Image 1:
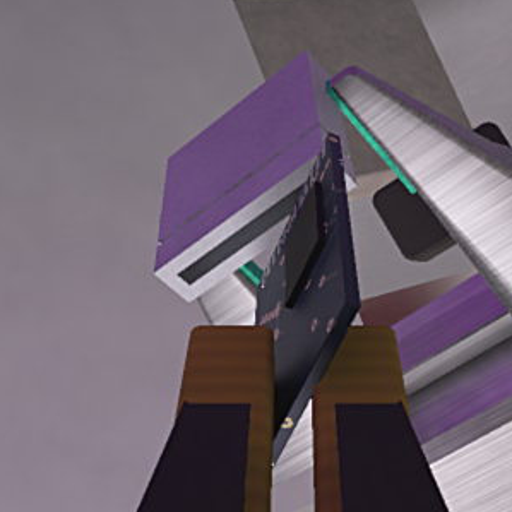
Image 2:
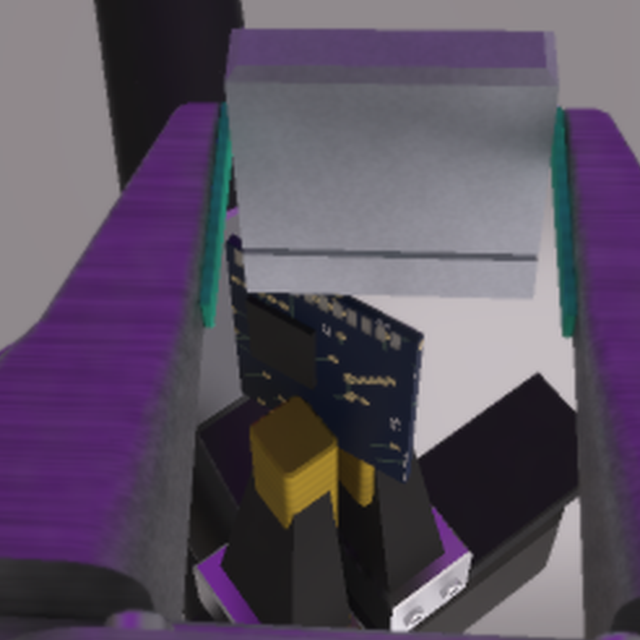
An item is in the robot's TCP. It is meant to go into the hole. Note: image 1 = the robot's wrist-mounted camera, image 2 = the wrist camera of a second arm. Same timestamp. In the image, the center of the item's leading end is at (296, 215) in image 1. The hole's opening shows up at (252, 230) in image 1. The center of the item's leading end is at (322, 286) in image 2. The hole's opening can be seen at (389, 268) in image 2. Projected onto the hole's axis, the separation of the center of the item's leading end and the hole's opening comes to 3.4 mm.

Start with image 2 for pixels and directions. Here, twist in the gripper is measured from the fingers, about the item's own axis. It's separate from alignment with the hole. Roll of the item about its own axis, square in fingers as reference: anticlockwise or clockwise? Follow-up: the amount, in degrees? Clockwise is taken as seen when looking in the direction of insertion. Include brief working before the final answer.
Across its tip, its midline runs from (228, 237) to (421, 338)
Square in the fingers, that would run from (257, 210) to (392, 368)
So it's rolled about 22° clockwise
Answer: 22° clockwise
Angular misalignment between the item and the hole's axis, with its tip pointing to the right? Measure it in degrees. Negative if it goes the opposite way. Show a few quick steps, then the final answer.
Tip at (322, 286)
30 mm back along its center line: (323, 398)
If it were straight, that would be at (328, 422)
The difference has a component of 4.8 px to the left
At about 7.4 px/mm, that's 4.8 / 7.4 = 0.6 mm
Its rear end leans asin(0.6 / 30) = 1° that way, so its tip points to the right
Answer: +1
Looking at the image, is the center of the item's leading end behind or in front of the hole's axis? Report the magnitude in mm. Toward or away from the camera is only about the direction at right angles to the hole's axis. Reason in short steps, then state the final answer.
Image 2: tip at (322, 286), hole at (389, 268)
Image 1: tip at (296, 215), hole at (252, 230)
Let g be the gap along the axis, d the offset away from image 2's camera, and s the offset to the right in image 2
s ≈ -8.0 mm
In image 2 it looks 2.2 mm out along the axis: 0.61 g - 0.79 d - 0.03 s = 2.2
In image 1 it looks 6.3 mm across the axis (right is positive): -0.6 d - 0.8 s = 6.3
Solving: g = 3.4 mm, d = 0.2 mm
Answer: 0.2 mm behind
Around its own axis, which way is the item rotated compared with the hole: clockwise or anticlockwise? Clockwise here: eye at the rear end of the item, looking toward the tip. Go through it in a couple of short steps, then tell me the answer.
Across its tip, its midline runs from (228, 237) to (421, 338)
Matched to the hole, that would run from (210, 281) to (434, 290)
So it's rolled about 28° anticlockwise
Answer: anticlockwise
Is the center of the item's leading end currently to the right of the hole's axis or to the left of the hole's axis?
left
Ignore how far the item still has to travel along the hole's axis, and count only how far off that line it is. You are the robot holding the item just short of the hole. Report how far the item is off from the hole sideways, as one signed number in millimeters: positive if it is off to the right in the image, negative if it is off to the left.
-8.0 mm
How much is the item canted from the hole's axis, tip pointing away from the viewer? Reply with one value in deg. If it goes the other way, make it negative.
-7
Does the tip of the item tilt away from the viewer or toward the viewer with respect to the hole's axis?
toward
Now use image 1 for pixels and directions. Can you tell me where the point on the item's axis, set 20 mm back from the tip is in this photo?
(296, 292)
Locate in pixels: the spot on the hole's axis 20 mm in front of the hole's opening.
(254, 319)
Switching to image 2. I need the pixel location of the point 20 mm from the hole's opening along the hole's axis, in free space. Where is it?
(388, 366)
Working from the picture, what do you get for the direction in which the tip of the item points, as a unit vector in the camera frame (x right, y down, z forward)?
[-0.04, -0.60, -0.80]
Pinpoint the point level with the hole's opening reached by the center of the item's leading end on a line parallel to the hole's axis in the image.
(321, 268)
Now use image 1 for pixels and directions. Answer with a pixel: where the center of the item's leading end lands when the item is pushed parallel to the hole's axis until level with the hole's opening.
(294, 202)
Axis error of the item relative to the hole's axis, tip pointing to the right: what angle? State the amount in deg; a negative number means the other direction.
+3
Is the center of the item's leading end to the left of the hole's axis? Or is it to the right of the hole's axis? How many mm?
6.5 mm right
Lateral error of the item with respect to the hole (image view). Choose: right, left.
Right
